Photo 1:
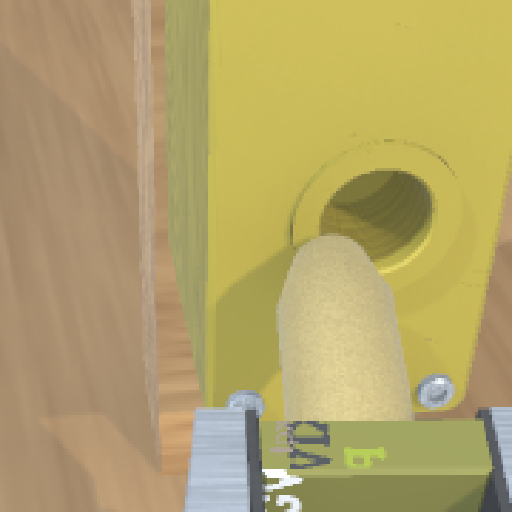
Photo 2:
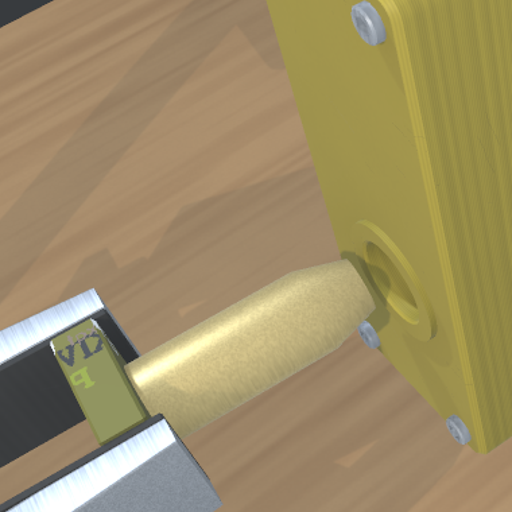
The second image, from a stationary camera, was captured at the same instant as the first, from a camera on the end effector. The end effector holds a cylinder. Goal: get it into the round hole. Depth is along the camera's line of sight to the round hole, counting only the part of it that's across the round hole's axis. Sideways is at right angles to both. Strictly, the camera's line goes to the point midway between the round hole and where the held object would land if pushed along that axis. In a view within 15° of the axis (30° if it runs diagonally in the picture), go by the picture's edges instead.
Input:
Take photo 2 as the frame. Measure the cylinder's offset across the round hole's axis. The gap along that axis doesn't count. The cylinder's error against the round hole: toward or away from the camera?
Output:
Away

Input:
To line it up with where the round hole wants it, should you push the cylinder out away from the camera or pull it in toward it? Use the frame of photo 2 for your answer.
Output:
Pull in

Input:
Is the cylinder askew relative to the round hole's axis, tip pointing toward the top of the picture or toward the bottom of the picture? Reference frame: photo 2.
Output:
down

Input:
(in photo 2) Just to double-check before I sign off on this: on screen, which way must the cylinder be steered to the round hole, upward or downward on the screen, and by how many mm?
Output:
Downward, 2.4 mm

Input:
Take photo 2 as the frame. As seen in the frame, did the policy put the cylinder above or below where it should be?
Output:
Above

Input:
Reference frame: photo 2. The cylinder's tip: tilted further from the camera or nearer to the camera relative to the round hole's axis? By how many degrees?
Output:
8° nearer

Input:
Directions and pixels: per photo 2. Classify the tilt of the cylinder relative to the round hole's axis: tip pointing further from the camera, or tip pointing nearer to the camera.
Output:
nearer
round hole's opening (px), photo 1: [377, 224]
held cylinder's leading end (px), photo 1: [329, 264]
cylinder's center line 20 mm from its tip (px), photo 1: [343, 373]
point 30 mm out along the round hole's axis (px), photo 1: [439, 369]
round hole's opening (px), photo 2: [390, 283]
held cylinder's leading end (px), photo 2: [360, 283]
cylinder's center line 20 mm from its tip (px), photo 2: [252, 345]
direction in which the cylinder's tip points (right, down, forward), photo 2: [0.83, -0.50, 0.25]
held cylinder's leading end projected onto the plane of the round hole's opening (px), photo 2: [372, 276]
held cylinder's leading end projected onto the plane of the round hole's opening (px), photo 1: [325, 254]

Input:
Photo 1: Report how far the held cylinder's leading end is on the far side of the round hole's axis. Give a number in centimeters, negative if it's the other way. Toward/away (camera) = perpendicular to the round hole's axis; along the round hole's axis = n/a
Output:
+0.11

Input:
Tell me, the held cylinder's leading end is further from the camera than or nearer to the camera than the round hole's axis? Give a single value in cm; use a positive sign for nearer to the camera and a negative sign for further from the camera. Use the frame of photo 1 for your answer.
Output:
-0.11
